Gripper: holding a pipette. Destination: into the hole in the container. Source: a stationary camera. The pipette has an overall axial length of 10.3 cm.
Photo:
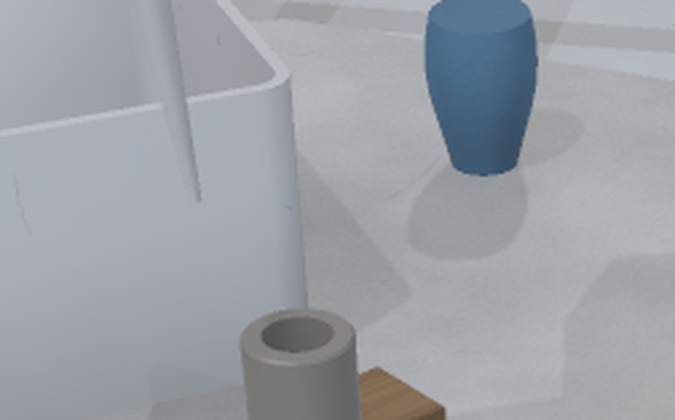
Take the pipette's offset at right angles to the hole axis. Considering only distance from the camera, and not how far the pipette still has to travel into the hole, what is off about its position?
It is too close to the camera
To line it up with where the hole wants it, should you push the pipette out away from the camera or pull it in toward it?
Push out
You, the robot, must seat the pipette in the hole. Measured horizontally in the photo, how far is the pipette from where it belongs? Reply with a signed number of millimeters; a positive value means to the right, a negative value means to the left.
-11.1 mm
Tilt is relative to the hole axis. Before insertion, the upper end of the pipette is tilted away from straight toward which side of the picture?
Left
